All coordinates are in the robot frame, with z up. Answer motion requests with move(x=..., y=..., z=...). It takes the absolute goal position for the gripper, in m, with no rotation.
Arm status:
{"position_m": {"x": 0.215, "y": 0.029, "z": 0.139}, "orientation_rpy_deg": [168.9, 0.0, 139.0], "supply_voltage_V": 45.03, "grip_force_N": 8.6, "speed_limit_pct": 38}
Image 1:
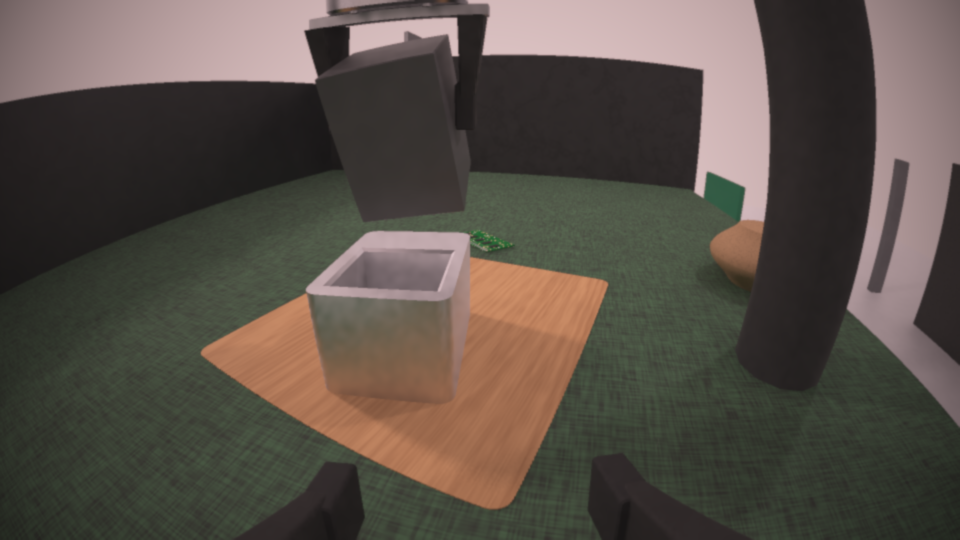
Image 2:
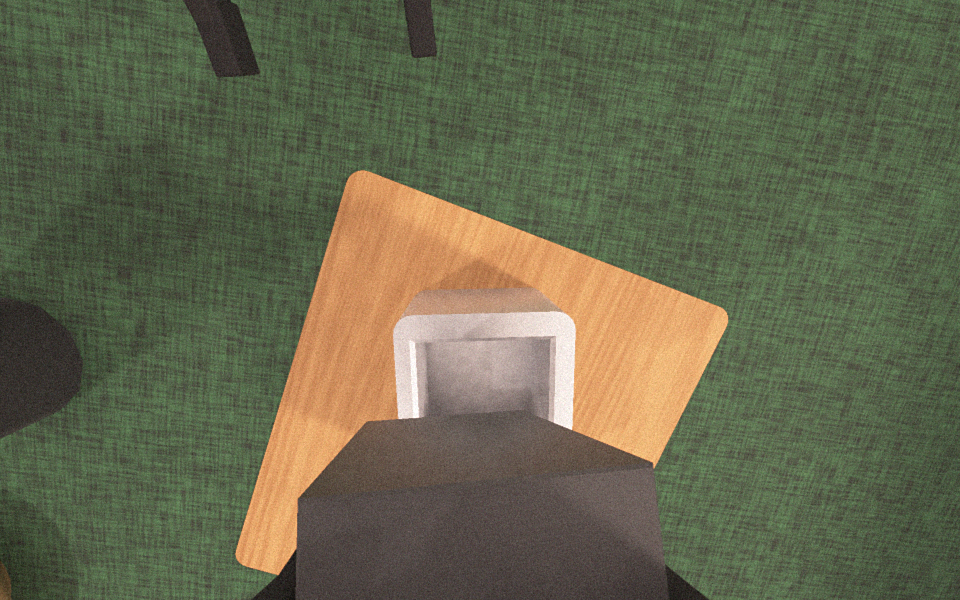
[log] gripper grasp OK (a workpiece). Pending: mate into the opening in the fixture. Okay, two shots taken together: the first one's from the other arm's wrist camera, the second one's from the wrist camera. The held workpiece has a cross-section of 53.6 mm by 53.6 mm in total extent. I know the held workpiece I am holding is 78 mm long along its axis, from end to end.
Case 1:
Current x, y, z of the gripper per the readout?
{"x": 0.215, "y": 0.029, "z": 0.139}
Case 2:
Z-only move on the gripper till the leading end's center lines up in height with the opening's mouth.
move(x=0.215, y=0.029, z=0.098)
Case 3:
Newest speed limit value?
38%
